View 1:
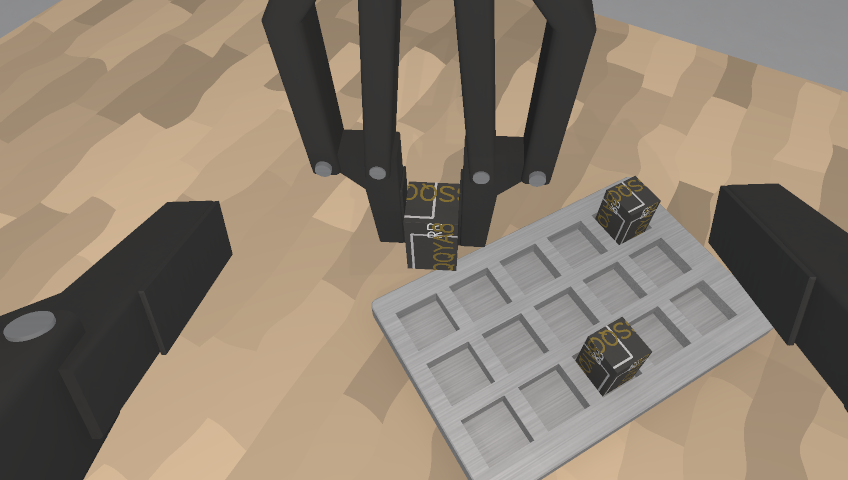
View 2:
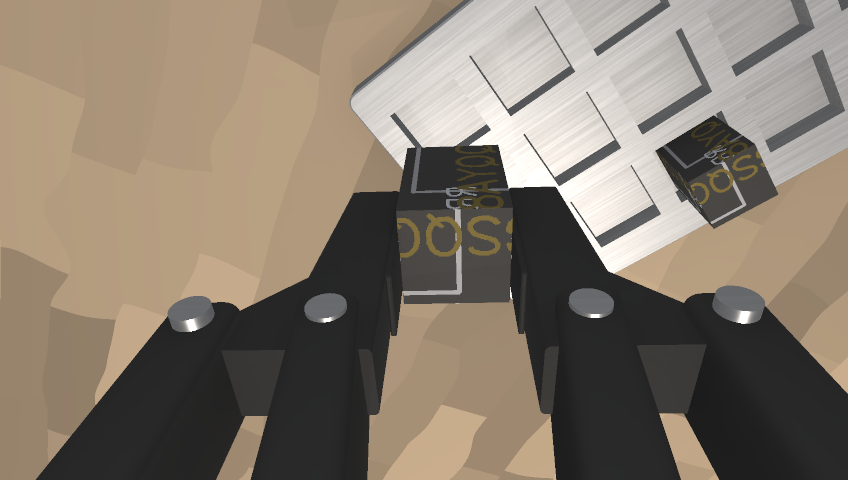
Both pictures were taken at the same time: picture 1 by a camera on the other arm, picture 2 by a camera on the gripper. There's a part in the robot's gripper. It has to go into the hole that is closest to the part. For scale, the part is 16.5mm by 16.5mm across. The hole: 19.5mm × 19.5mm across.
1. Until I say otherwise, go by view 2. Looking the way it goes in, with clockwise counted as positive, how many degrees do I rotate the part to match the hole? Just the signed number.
-34
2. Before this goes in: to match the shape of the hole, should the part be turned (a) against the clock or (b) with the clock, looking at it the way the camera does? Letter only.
a
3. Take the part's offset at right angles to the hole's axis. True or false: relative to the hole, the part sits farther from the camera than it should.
False
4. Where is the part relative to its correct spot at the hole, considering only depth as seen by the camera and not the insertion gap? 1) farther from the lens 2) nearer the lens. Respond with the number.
2
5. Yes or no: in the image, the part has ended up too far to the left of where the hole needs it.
No
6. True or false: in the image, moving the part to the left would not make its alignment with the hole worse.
True
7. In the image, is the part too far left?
No
